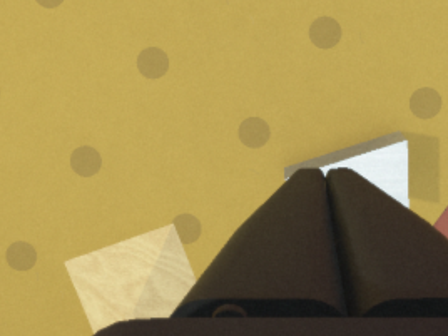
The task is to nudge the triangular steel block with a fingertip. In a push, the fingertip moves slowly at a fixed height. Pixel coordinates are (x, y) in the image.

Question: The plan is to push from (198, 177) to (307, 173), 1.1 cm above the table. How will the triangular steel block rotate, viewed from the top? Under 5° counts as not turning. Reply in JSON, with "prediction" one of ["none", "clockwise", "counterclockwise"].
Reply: {"prediction": "none"}
